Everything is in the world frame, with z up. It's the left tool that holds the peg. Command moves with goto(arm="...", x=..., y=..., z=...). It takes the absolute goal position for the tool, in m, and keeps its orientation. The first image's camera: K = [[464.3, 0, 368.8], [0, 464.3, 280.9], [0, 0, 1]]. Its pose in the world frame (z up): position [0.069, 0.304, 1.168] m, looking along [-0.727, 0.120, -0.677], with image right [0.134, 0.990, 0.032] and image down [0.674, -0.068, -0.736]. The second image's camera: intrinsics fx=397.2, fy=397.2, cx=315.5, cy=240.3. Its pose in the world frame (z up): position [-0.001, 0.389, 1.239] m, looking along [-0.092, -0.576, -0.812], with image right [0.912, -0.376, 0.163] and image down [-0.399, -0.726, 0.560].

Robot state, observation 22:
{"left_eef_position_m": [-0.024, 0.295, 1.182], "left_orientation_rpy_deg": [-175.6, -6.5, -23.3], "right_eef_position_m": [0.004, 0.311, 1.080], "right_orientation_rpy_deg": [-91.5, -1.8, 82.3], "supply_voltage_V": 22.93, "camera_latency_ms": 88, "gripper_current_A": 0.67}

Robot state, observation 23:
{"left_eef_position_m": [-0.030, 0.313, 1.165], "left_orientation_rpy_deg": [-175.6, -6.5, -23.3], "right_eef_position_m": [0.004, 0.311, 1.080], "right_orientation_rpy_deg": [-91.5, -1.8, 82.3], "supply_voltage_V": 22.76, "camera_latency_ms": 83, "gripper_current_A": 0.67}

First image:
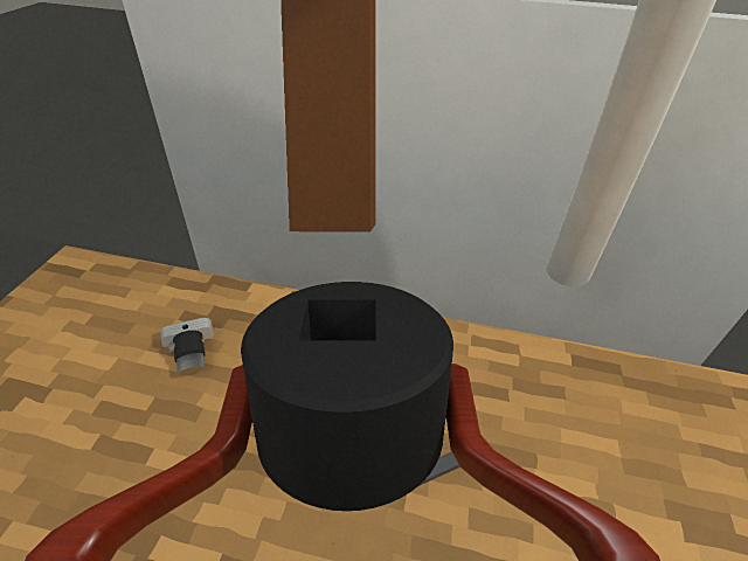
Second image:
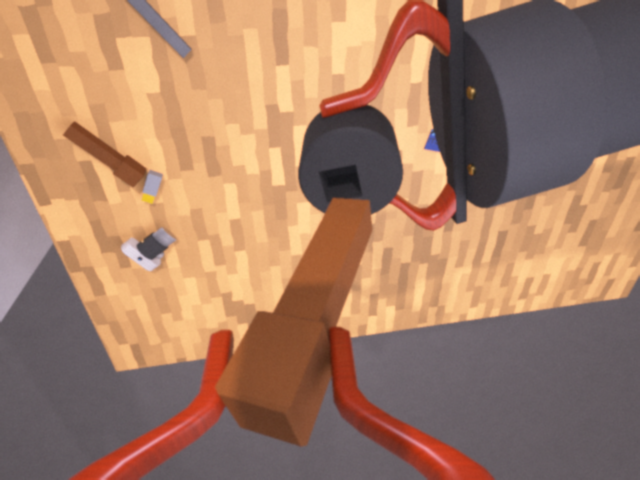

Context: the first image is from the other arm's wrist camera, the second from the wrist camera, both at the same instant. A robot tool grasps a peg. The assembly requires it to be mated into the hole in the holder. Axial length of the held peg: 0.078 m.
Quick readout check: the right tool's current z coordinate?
1.080
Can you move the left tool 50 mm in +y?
goto(arm="left", x=-0.030, y=0.363, z=1.165)
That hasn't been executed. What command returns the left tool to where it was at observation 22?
goto(arm="left", x=-0.024, y=0.295, z=1.182)
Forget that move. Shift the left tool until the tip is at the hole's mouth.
goto(arm="left", x=-0.029, y=0.313, z=1.142)
